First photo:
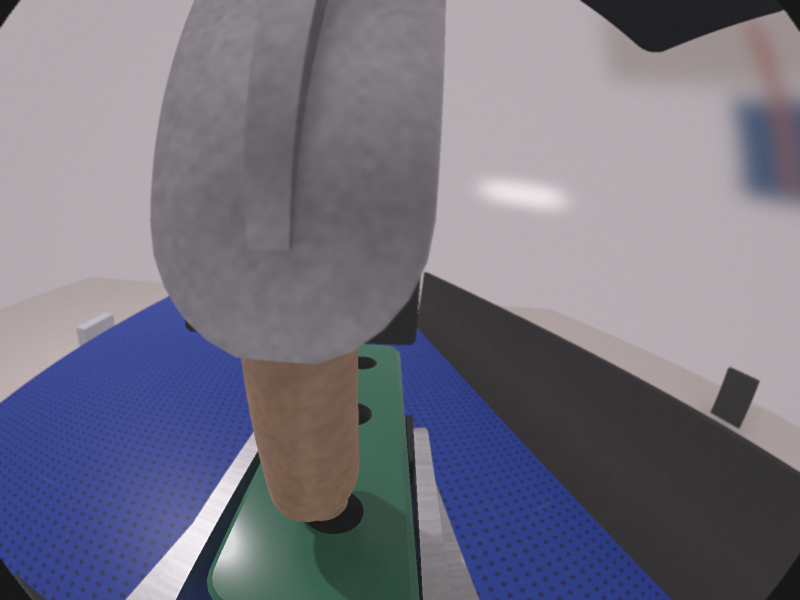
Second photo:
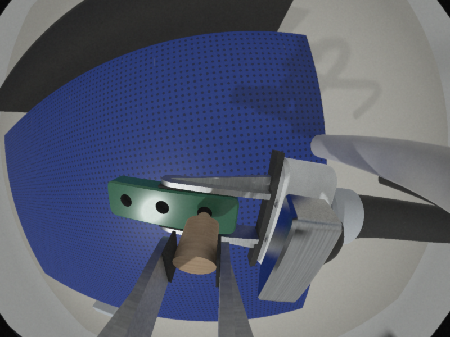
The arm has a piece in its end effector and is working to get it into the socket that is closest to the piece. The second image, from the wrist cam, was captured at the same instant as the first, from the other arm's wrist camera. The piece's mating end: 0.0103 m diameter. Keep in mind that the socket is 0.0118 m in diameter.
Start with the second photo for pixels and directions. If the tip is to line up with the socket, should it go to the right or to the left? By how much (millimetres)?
Left, 0.4 mm
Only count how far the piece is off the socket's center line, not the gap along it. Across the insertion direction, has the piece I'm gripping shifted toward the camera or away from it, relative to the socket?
It has shifted away from the camera.
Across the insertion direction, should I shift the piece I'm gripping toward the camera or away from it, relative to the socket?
I should shift it toward the camera.
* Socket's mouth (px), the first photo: (332, 509)
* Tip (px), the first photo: (320, 500)
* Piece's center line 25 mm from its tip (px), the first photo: (306, 390)
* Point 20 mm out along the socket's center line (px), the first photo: (325, 434)
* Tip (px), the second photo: (204, 217)
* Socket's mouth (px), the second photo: (204, 213)
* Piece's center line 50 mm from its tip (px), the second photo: (194, 264)
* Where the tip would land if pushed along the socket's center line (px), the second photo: (204, 215)
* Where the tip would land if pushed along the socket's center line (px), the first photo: (321, 509)
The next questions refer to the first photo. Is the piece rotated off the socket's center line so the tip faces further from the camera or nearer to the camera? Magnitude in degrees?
0°
